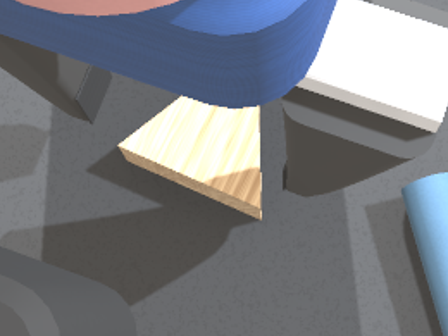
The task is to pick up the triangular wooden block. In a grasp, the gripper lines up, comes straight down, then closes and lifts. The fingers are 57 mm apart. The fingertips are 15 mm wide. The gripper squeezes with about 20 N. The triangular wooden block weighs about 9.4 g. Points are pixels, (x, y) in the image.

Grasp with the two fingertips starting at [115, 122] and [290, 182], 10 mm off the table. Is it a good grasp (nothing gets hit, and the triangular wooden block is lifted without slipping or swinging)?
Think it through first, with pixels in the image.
Way in: clear.
The fingers overlap it by 4 mm from their tips.
Width at the pads: 44 mm
Once gripped, the pads press on it about 25° from head-on.
Weight: about 9.4 g
Center of mass: [213, 137], 7 mm horizontally from the middle of where it's gripped
The pads can hold that.
Answer: Yes.
